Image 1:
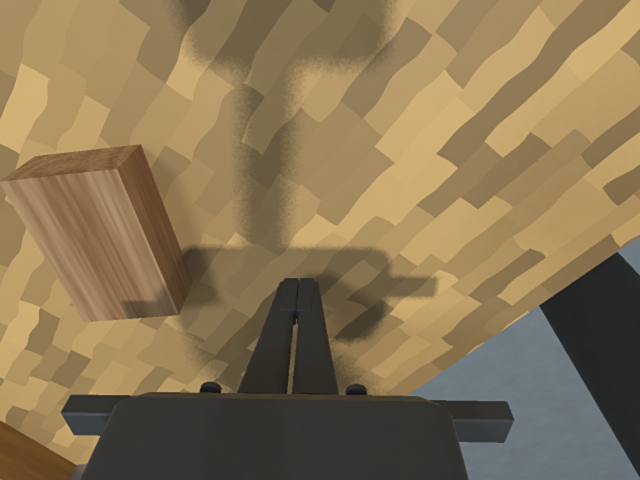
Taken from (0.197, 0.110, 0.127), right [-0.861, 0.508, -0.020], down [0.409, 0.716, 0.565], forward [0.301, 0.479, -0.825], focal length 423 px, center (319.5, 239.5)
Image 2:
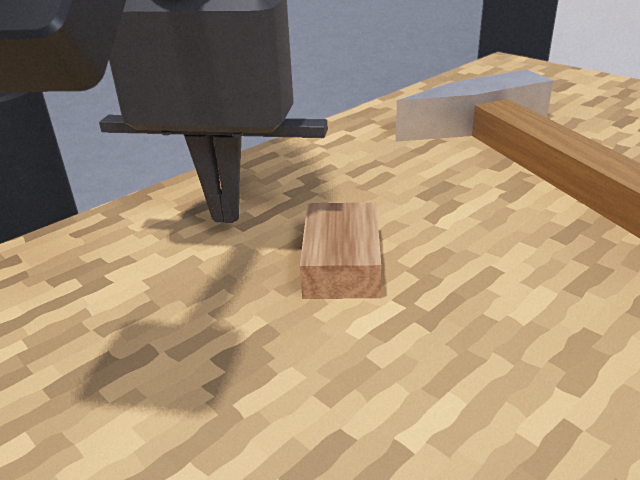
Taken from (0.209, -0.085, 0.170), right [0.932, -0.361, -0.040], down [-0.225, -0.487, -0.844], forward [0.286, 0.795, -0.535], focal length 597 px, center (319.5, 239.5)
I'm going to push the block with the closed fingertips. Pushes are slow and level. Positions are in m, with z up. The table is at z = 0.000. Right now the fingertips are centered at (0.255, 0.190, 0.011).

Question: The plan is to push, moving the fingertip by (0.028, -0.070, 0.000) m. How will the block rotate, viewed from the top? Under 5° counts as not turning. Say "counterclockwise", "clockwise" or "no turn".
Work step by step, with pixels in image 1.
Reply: The push goes from (299, 284) to (95, 164).
In image 1, it goes mostly left.
The center of mass is at (110, 239).
The push's line passes above the center of mass.
Pushing left, above the center of mass, turns it counterclockwise.
Answer: counterclockwise
